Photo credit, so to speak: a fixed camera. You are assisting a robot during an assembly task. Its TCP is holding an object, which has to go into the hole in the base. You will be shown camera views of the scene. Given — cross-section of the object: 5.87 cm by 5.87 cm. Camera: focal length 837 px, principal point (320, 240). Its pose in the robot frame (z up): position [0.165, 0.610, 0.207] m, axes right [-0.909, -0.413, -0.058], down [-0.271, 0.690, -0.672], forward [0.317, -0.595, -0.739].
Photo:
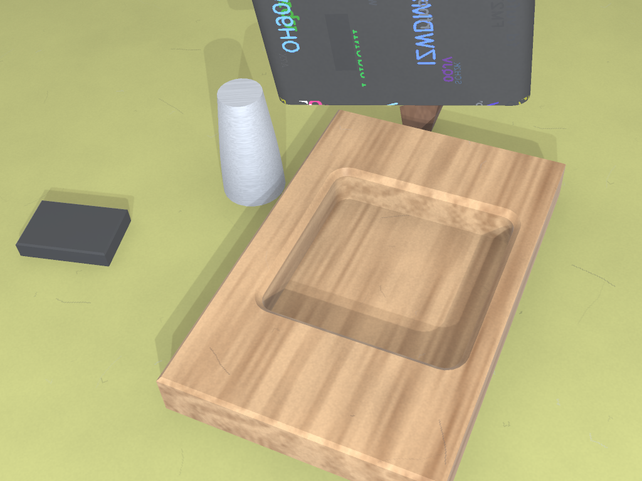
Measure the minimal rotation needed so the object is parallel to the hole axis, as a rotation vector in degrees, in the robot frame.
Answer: [6, -4, 0]

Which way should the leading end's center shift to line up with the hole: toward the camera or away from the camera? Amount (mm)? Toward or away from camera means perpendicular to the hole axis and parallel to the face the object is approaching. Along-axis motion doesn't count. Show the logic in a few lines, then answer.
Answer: Leading end at (413, 26), hole at (391, 257)
Gap along the axis ≈ 71.5 mm
Pushed straight in, it lands at (408, 222)
Its miss has a component of 35.5 px away from the camera
Scale that way ≈ 2.4 px/mm
Offset = 35.5 / 2.4 = 14.8 mm
So: toward, 14.8 mm

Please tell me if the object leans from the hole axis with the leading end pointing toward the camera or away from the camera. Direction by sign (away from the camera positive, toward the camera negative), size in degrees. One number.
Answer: 4

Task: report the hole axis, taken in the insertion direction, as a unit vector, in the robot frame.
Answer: [0.00, 0.00, -1.00]

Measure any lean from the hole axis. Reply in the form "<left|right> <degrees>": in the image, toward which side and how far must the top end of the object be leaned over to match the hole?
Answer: right 6

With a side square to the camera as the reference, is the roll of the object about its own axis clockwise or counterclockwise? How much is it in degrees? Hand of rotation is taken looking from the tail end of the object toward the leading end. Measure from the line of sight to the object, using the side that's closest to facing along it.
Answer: clockwise, 10 degrees

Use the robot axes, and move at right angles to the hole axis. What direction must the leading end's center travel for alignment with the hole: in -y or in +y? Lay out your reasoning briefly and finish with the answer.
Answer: Move right ≈ -4.9 mm, along [-0.94, -0.34, 0.00]
Move away from the camera ≈ -14.8 mm, along [0.34, -0.94, 0.00]
y: -4.9 × -0.34 + -14.8 × -0.94 = 15.6 mm
So: +y

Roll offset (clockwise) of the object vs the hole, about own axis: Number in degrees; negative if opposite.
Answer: -13

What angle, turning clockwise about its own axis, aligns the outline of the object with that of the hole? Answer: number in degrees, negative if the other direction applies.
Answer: 13
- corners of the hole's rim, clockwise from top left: (339, 168), (518, 216), (456, 368), (255, 302)
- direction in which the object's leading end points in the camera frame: [0.17, 0.61, 0.77]
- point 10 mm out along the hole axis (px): (391, 235)
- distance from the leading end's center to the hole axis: 15.6 mm
